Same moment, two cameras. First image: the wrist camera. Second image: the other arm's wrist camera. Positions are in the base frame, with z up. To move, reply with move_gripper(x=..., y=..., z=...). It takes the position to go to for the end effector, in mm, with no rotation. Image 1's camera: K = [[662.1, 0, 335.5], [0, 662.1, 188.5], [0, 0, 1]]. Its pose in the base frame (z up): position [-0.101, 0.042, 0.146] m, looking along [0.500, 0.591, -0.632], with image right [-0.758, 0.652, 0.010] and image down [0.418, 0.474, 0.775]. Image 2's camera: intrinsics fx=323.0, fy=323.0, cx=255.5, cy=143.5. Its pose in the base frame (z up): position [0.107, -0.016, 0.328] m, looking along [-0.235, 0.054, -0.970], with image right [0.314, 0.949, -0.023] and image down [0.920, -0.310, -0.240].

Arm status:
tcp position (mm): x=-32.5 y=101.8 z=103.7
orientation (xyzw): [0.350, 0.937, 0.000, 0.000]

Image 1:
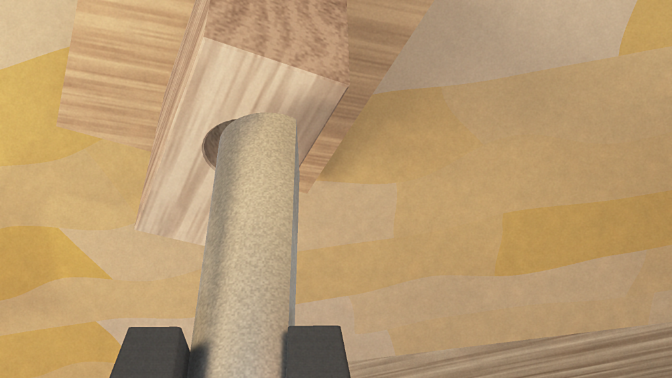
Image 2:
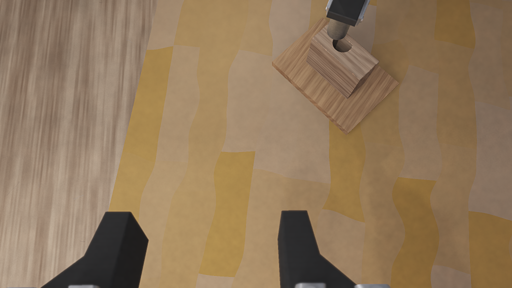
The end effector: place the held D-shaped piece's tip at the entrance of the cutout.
move_gripper(x=-22.8, y=105.5, z=97.1)

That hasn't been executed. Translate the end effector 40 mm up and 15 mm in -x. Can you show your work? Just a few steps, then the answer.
Now at x=-32.5 y=101.8 z=103.7
Move by x=-15.0 y=0.0 z=40.0
x: -32.5 - 15.0 = -47.5
y: 101.8 + 0.0 = 101.8
z: 103.7 + 40.0 = 143.7
=> move_gripper(x=-47.5, y=101.8, z=143.7)
